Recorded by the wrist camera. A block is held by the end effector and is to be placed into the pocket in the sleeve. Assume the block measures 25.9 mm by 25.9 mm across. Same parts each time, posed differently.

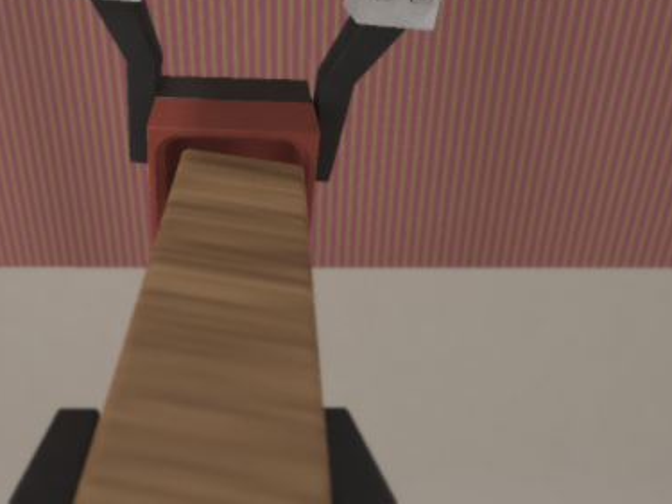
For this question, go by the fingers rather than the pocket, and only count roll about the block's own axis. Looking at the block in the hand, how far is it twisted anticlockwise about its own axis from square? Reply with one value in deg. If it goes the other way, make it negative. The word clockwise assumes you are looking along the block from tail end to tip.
-5.7

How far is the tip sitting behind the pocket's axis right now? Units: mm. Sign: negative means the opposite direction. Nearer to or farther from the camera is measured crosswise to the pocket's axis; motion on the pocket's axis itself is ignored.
-1.7

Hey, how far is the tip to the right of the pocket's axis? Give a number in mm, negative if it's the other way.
1.2

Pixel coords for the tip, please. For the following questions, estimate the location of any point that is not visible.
(236, 206)

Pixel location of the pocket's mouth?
(230, 201)

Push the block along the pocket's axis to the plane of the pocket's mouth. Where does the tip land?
(236, 195)

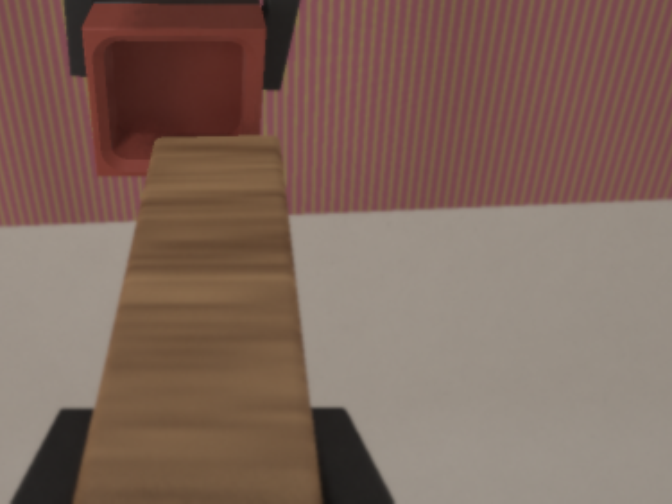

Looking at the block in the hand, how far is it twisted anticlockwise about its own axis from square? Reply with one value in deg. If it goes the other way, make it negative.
3.6

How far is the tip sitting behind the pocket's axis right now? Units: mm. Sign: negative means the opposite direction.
14.3

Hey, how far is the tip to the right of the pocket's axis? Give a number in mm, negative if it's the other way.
9.7

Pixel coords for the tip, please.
(219, 184)

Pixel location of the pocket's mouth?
(175, 108)

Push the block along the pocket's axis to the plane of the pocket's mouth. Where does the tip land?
(218, 163)

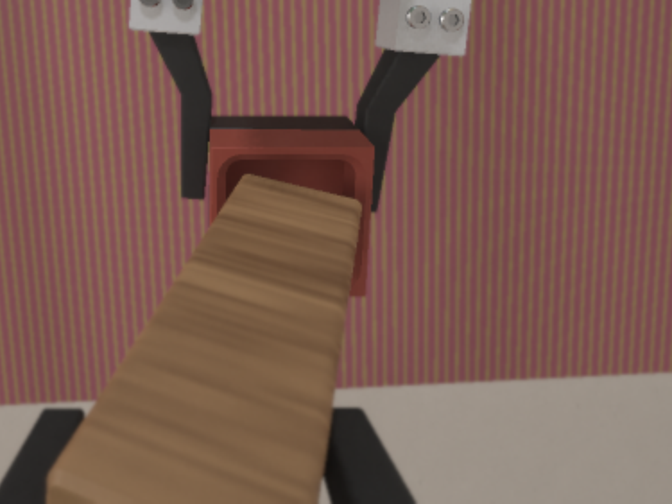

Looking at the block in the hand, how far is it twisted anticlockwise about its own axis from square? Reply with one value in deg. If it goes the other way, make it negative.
-6.0

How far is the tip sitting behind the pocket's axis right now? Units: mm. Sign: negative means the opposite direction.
-0.2

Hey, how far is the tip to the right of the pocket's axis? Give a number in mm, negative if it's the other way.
-0.4

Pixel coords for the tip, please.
(293, 238)

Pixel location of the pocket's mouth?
(290, 224)

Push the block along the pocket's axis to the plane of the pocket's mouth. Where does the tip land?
(288, 224)

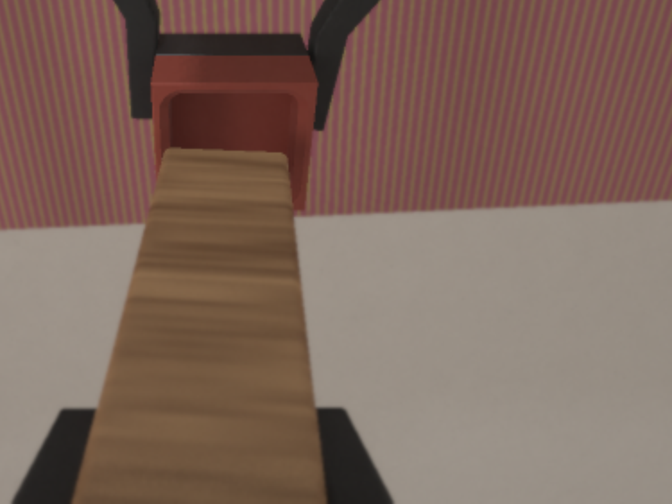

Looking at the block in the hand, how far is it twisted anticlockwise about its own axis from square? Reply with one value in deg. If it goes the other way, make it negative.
-0.2

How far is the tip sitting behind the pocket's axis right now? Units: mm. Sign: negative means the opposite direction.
2.9

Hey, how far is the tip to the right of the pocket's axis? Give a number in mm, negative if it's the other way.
-2.5

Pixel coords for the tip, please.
(224, 199)

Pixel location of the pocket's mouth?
(232, 151)

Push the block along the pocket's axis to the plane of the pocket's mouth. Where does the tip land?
(222, 162)

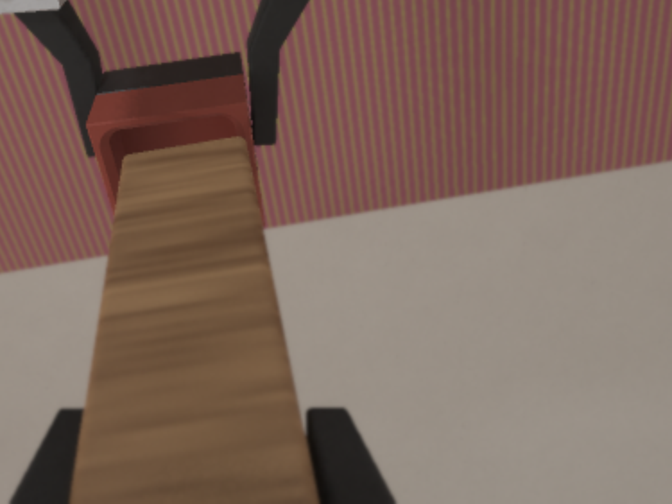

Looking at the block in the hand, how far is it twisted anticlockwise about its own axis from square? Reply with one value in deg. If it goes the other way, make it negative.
9.5

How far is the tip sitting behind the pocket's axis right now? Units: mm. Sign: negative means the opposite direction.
-6.0

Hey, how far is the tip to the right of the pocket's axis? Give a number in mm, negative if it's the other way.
3.2

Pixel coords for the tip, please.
(193, 193)

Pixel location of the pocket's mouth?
(180, 179)

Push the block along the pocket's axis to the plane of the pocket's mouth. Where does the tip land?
(194, 159)

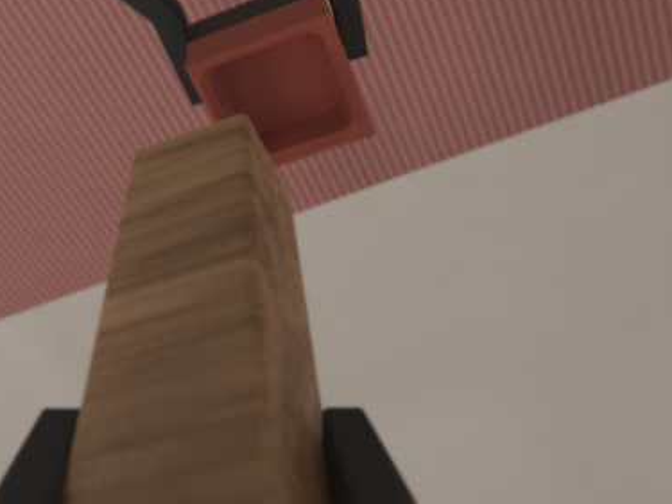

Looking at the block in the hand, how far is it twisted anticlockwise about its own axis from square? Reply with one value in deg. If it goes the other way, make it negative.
25.3

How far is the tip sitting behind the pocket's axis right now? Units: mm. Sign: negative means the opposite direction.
1.1

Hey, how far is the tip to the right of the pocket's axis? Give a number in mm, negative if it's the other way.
-17.1

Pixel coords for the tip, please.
(213, 175)

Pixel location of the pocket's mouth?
(282, 102)

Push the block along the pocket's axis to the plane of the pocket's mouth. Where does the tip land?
(215, 111)
